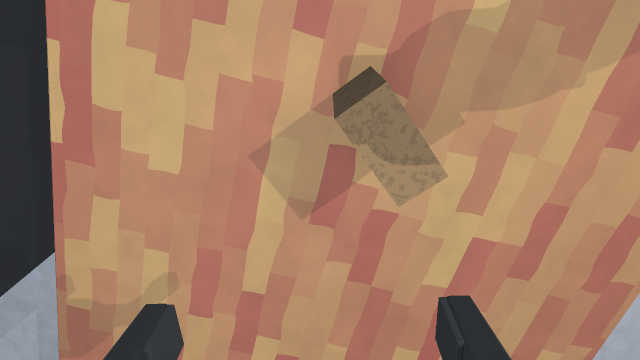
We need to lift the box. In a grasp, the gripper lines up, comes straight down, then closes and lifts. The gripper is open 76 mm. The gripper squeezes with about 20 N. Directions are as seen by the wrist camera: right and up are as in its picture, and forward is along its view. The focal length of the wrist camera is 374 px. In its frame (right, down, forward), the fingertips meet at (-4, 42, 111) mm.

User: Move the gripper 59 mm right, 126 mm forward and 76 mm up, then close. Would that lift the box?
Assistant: No
